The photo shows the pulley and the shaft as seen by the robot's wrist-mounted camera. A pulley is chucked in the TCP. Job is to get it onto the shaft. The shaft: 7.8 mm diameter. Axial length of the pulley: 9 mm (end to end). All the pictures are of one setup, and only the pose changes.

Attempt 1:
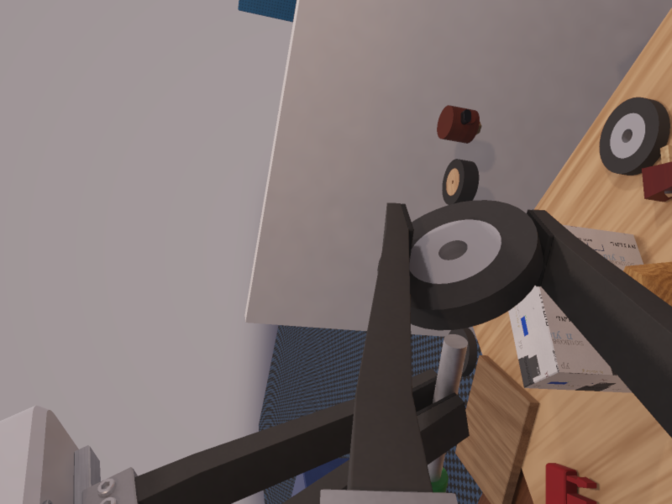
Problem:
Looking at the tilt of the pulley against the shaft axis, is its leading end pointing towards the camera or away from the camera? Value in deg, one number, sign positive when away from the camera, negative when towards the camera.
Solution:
+17
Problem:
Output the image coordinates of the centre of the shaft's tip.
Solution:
[455, 341]
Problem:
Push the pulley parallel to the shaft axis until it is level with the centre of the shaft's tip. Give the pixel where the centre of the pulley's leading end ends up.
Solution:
[448, 342]

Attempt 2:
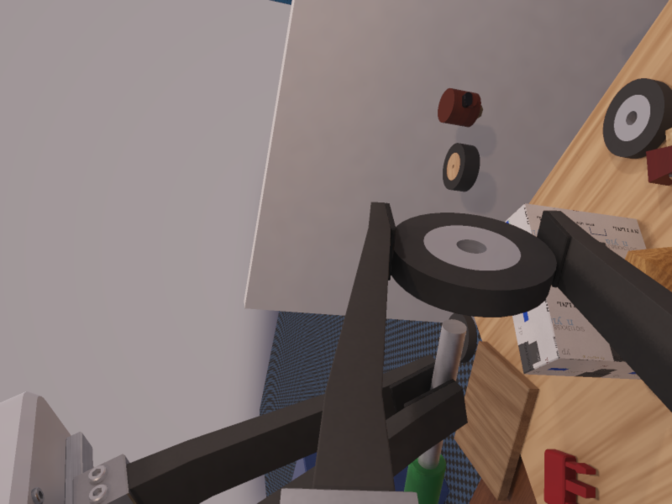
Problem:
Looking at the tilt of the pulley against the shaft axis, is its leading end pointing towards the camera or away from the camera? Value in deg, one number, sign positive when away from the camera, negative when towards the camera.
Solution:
0
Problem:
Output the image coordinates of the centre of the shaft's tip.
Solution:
[454, 326]
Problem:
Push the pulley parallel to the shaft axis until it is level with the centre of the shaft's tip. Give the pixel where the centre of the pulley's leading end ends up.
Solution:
[455, 326]

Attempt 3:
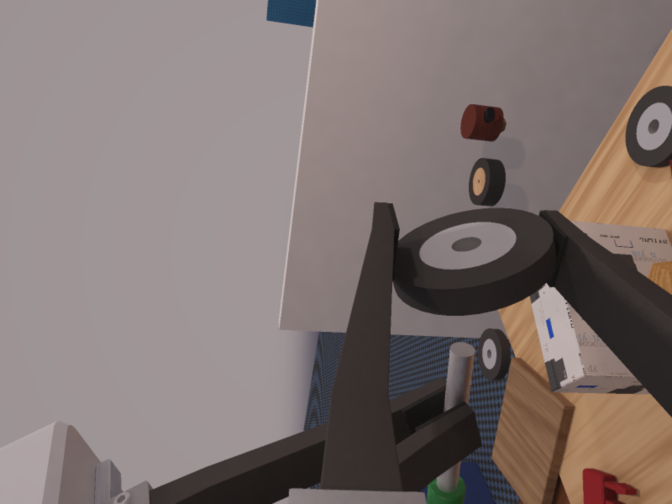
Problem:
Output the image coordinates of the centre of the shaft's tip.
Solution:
[462, 349]
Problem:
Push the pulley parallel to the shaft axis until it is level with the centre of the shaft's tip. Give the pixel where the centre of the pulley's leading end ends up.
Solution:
[463, 346]

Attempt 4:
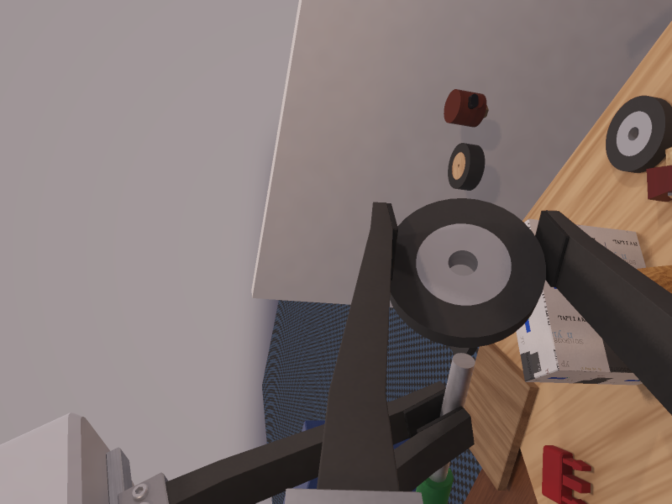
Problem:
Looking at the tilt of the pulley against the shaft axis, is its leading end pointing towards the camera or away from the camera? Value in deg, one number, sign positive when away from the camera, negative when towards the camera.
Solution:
+30
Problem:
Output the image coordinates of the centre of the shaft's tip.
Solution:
[463, 360]
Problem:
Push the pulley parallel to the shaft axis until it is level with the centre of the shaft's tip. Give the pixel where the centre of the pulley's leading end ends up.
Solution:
[443, 359]
